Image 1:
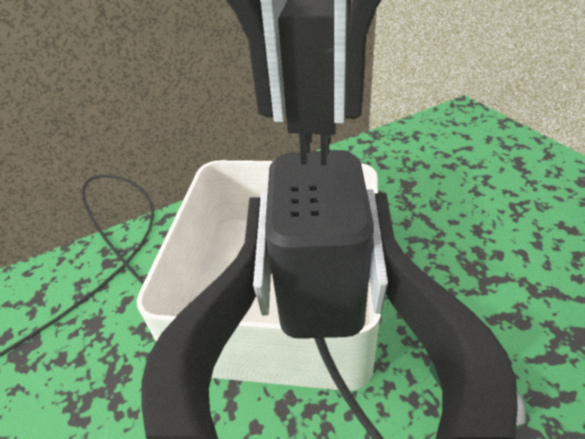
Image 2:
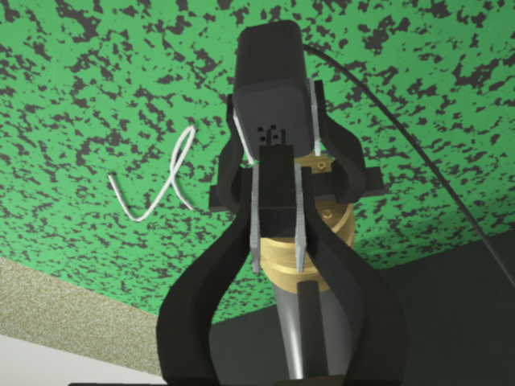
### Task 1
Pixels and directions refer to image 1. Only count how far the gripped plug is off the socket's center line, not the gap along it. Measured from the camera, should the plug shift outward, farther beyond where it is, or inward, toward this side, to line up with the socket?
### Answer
Inward

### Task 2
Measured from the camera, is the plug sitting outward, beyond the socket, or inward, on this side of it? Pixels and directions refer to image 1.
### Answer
Outward

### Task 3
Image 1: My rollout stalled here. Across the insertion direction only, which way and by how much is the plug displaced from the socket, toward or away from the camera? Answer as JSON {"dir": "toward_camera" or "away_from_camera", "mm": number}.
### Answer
{"dir": "away_from_camera", "mm": 7.2}

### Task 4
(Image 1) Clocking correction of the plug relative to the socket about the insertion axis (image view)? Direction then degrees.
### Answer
CCW 9.2 deg

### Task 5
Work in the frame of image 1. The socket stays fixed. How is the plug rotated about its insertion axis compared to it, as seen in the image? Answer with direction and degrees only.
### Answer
clockwise 9.2 degrees

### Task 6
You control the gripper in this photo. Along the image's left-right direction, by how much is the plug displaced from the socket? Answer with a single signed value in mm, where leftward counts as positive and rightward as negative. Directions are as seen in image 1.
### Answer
-3.8 mm

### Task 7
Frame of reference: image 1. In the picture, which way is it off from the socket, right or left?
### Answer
right
